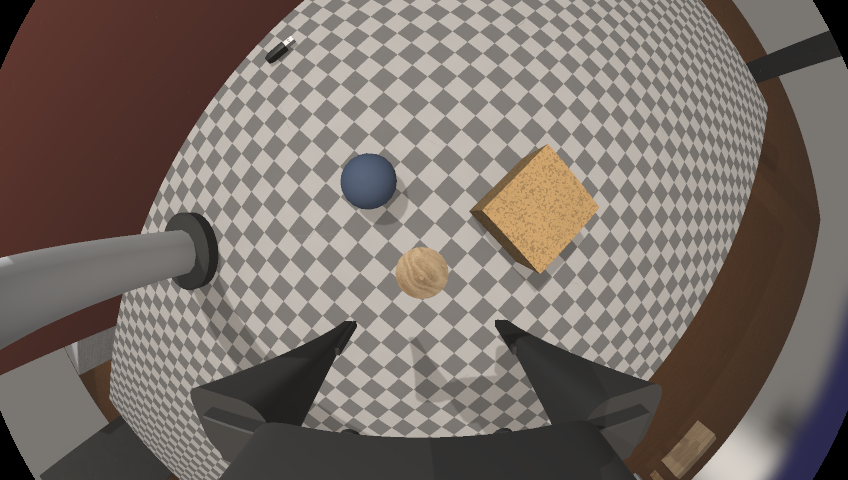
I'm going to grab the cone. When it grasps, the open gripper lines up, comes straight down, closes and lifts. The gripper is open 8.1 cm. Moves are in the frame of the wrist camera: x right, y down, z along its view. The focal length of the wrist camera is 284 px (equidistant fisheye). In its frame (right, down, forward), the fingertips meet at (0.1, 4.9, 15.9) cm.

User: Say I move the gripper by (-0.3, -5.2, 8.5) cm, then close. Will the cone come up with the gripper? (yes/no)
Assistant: no

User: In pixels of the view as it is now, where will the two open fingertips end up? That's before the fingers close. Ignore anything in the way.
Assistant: (374, 236) and (468, 236)
